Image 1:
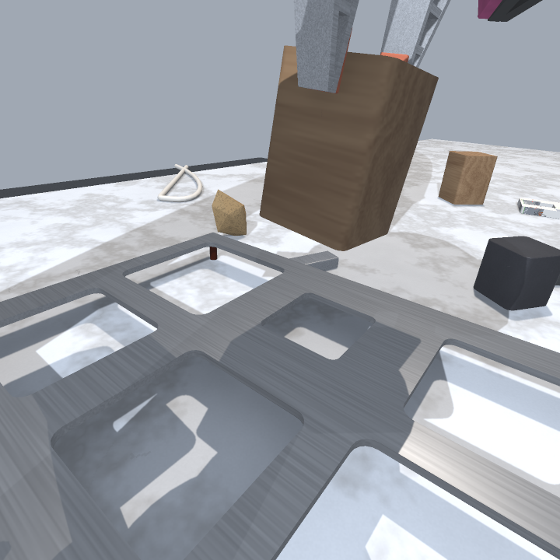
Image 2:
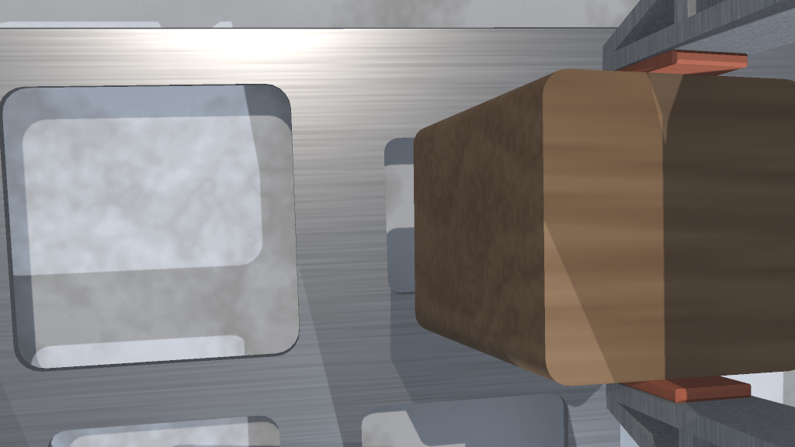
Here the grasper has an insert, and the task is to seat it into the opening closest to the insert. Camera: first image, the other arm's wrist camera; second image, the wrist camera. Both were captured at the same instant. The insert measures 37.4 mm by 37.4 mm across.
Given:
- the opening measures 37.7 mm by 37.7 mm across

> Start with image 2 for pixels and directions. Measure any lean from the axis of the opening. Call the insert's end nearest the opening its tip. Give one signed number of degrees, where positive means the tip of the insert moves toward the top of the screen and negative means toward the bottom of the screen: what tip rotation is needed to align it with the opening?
4.3
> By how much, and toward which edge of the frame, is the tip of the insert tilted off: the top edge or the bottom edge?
4.3° toward the bottom edge
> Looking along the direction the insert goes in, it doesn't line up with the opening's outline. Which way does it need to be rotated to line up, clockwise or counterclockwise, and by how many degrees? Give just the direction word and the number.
counterclockwise 2.0
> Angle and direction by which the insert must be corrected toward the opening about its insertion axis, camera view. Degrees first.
2.0° counterclockwise
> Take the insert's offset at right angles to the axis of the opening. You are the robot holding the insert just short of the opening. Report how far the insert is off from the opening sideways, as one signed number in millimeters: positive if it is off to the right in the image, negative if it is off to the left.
-1.8 mm
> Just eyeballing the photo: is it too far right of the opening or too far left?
It's too far left.
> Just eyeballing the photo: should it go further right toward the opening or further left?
It should go further right.
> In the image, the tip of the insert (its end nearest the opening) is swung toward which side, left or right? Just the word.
left
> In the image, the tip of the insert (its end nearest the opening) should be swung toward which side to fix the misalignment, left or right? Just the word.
right
